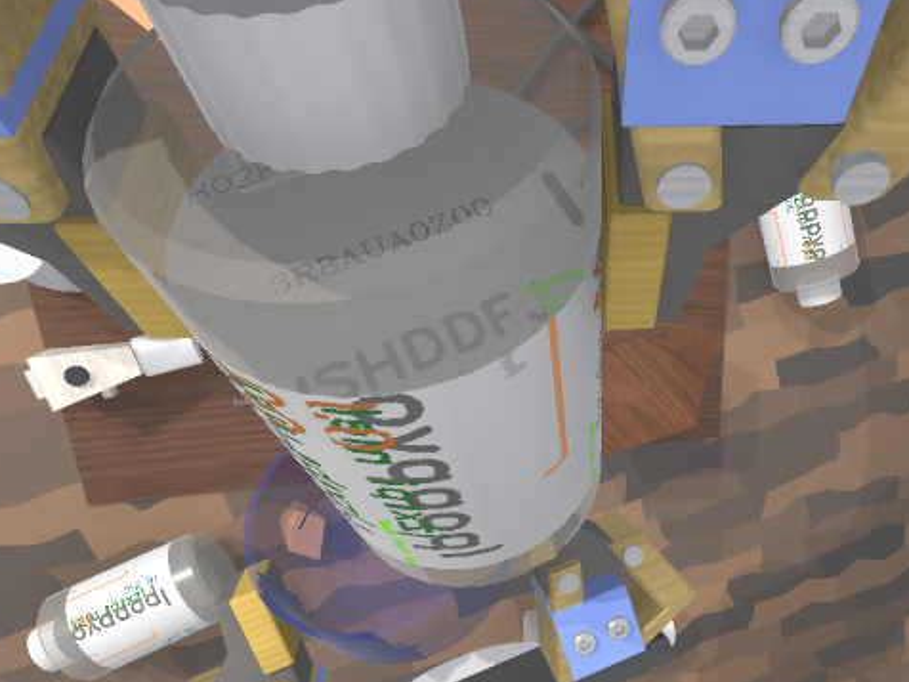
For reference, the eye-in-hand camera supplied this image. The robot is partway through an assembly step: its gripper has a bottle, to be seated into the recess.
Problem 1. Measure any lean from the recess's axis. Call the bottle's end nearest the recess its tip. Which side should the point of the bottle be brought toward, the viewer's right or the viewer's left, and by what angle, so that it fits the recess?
The viewer's right, 2°
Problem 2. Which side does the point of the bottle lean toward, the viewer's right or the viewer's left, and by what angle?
The viewer's left, 2°
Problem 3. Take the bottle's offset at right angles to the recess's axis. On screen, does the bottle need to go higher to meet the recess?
No
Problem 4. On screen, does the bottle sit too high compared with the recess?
Yes
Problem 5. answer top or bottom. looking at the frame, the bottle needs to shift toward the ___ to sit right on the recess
bottom
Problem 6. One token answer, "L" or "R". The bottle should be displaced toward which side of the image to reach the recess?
L
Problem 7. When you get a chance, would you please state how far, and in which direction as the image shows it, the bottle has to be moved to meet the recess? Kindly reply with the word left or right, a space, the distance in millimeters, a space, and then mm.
left 22.5 mm
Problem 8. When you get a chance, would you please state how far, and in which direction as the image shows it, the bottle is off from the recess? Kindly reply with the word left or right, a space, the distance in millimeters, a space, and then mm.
right 22.5 mm
